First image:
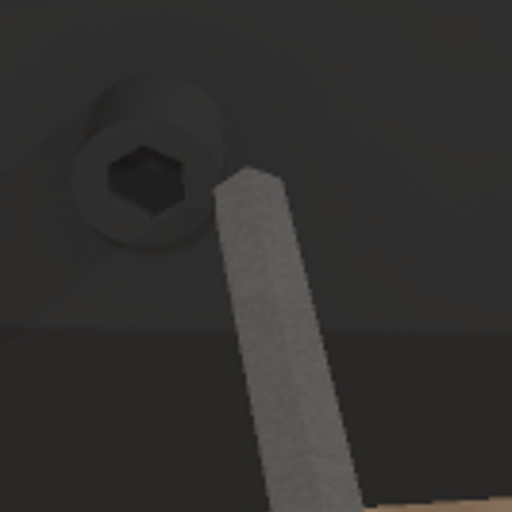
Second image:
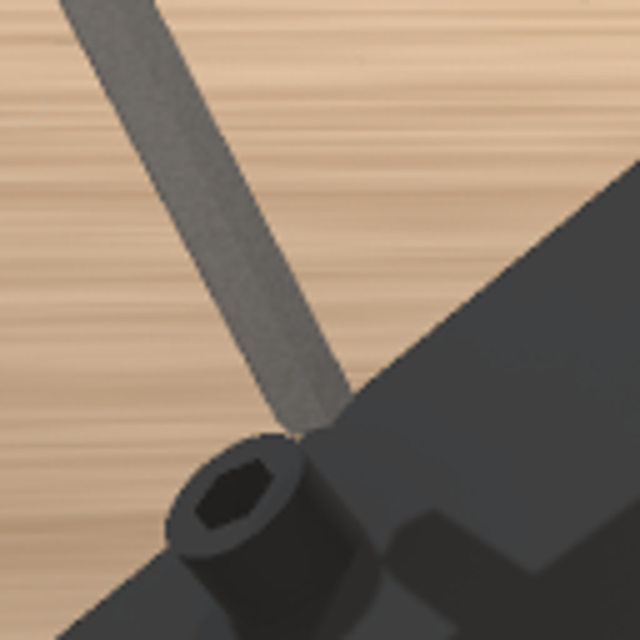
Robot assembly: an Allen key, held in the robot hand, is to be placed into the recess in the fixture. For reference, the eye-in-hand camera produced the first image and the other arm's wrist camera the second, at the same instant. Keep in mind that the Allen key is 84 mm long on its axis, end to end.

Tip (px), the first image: [248, 197]
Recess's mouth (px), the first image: [146, 182]
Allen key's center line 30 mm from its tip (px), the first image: [295, 410]
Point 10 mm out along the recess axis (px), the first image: [132, 247]
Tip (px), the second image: [316, 411]
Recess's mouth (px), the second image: [233, 494]
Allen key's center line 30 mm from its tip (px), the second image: [149, 86]
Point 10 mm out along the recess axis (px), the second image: [159, 405]
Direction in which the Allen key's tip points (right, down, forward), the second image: [0.46, 0.78, 0.43]
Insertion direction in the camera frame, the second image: [0.60, 0.68, 0.43]
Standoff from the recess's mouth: 0.0016 m
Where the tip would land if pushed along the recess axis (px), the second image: [328, 426]
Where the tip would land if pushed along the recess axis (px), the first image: [249, 187]

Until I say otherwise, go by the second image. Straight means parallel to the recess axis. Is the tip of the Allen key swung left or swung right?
It's swung left.

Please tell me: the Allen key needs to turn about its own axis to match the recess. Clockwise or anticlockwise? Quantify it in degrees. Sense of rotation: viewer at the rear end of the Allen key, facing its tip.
0°

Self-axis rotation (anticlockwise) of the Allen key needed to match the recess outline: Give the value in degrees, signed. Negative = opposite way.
0

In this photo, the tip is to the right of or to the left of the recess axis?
Right

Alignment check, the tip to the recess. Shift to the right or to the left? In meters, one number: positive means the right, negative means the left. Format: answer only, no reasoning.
-0.0087

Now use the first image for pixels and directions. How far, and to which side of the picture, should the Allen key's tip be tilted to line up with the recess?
10° to the right

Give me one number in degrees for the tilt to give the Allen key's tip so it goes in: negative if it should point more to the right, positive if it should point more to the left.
-10°
